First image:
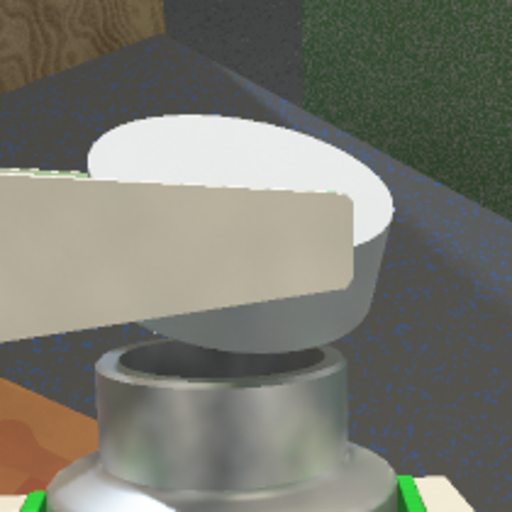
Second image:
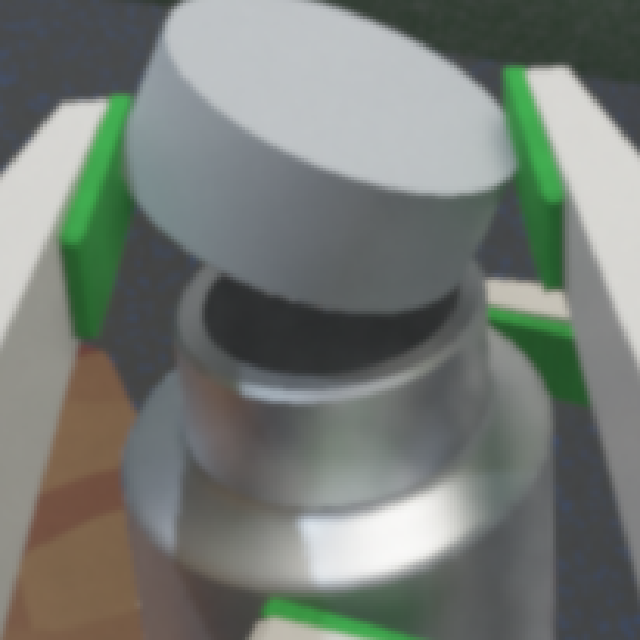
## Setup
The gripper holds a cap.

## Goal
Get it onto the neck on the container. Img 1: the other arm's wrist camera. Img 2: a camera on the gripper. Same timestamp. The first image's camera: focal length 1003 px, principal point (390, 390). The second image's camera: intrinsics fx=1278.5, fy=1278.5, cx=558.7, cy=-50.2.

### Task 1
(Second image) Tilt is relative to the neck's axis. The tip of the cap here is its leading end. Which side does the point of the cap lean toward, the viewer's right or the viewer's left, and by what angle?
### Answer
The viewer's left, 25°

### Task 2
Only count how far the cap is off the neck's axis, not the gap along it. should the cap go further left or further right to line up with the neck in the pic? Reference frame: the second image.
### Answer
further right

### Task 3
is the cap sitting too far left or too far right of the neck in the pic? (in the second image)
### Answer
too far left

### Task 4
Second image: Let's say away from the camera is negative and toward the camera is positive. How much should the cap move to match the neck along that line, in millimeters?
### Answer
+2.3 mm

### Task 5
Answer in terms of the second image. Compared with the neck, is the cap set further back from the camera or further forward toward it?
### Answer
Further back

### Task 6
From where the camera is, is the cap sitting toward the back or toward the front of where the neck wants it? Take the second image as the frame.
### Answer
back
